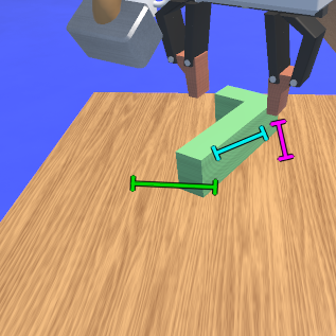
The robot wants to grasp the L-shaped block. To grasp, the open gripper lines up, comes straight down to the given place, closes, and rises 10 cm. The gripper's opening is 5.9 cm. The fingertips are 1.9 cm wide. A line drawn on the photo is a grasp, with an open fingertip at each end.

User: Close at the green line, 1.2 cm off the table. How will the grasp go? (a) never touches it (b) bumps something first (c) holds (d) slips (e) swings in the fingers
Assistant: d
